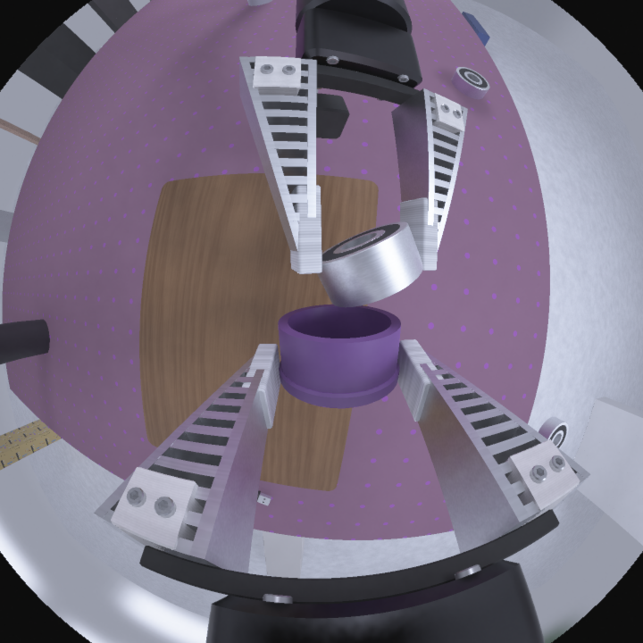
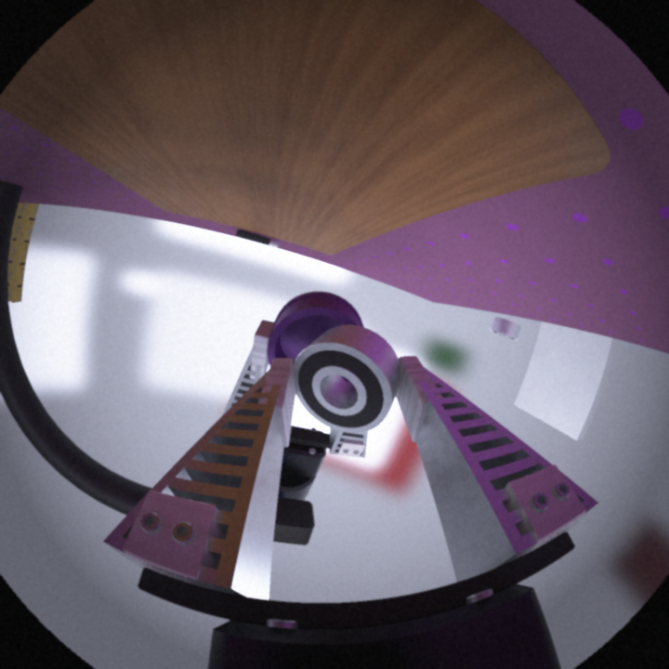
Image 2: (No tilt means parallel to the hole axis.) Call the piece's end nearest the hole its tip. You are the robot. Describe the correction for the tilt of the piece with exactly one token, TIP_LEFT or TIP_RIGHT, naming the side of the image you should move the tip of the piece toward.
TIP_LEFT
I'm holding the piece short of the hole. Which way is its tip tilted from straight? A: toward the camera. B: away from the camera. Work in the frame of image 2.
B
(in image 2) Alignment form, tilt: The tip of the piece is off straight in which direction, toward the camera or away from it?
The tip is off straight by 2° away from the camera.
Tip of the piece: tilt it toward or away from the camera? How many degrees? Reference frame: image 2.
Toward, 2°
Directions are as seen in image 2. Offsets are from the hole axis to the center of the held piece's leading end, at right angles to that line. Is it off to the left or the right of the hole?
right
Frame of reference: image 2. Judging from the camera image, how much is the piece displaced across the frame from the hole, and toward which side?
17.5 mm toward the right
